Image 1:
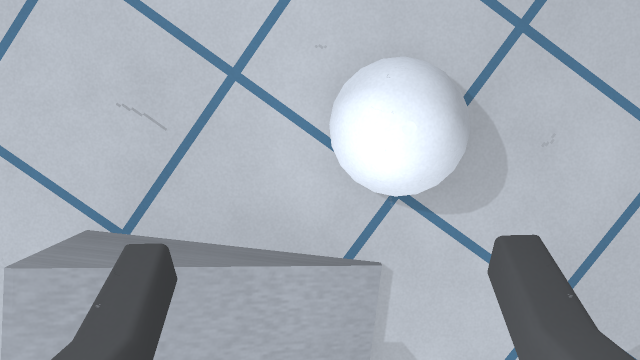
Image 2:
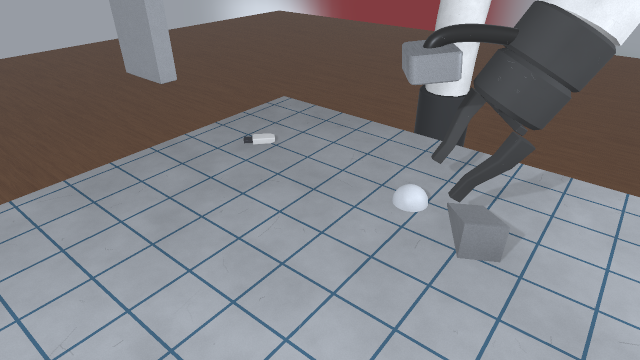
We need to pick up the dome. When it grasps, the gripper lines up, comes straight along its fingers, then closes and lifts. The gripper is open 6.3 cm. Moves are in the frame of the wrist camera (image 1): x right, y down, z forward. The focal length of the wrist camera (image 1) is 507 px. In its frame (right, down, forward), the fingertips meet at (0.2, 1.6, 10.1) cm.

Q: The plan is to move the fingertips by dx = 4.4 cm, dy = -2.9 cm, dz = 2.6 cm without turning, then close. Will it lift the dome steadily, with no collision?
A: No.

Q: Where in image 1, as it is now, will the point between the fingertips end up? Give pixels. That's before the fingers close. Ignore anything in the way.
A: (504, 127)

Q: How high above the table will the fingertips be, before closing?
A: 1.2 cm

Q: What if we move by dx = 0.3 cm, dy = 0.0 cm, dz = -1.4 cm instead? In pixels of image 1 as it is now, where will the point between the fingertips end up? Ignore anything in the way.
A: (352, 272)

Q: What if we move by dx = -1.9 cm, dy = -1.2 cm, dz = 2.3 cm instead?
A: (250, 196)

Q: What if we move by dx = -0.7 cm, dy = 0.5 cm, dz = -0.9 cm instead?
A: (291, 292)

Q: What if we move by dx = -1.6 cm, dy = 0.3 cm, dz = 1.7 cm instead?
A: (260, 261)
